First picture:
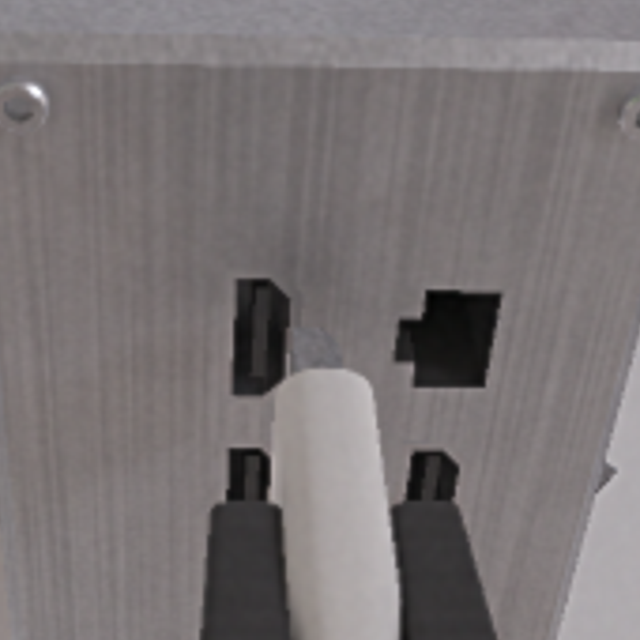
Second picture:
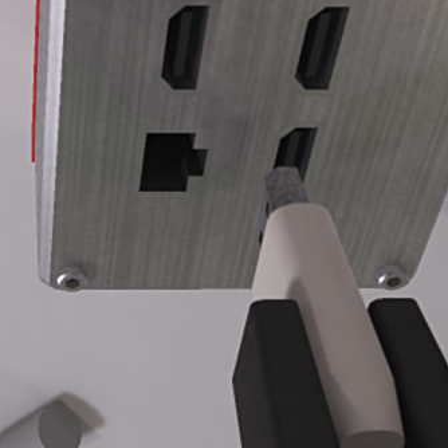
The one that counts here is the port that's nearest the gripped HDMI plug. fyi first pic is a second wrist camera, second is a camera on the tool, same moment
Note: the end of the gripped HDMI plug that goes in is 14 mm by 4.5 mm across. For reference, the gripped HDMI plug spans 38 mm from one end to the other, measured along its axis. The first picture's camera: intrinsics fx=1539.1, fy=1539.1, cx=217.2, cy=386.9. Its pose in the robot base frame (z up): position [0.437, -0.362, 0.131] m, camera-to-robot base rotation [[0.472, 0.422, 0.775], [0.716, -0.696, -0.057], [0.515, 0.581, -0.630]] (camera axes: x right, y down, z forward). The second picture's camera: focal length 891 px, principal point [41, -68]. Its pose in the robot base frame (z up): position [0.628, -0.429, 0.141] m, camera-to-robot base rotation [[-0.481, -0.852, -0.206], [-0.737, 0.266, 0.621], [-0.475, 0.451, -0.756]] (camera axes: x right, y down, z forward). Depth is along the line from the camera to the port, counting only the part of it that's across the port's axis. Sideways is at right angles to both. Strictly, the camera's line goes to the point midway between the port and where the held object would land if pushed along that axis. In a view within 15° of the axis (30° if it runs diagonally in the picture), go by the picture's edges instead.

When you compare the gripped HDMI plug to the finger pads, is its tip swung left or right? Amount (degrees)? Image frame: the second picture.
0 degrees

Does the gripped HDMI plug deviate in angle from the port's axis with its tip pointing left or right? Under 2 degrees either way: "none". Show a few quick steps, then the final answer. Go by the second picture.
Tip at [272, 199]
30 mm back along its center line: [337, 401]
If it were straight, that would be at [336, 401]
The difference has a component of 0.9 px right
At about 8.73 px/mm, that's 0.9 / 8.73 = 0.1 mm
Its tail end leans asin(0.1 / 30) = 0° that way
=> none

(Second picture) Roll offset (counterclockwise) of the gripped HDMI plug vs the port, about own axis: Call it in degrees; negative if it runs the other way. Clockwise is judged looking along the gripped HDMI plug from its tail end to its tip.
1
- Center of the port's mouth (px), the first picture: [260, 339]
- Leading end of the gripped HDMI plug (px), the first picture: [312, 382]
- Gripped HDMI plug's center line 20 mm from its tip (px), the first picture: [327, 542]
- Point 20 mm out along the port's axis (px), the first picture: [269, 487]
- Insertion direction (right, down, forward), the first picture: [-0.02, -0.67, 0.75]
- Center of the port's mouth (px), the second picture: [291, 162]
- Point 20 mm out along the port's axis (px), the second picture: [331, 275]
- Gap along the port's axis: 6.8 mm
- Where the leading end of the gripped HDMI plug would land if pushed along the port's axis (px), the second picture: [261, 165]
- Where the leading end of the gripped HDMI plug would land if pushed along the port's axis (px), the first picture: [308, 336]
